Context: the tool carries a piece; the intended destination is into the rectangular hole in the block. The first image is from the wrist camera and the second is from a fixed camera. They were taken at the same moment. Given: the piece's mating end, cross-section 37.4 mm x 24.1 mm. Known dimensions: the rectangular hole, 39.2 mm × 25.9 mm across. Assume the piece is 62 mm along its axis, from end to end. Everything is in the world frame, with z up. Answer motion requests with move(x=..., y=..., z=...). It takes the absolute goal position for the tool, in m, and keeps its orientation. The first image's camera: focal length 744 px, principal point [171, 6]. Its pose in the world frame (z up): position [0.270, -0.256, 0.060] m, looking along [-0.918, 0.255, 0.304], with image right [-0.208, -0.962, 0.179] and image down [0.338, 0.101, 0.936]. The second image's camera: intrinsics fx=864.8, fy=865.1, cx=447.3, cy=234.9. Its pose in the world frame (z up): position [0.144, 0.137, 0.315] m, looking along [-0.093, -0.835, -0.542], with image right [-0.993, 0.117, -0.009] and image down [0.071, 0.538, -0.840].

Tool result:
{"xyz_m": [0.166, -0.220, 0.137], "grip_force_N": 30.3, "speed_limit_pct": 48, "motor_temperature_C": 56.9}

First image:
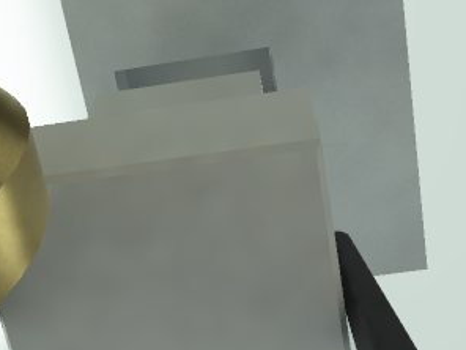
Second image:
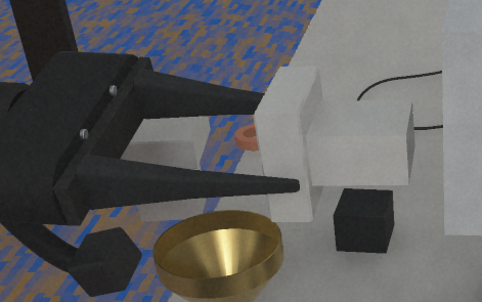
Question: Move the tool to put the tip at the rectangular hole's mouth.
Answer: move(x=0.149, y=-0.220, z=0.140)
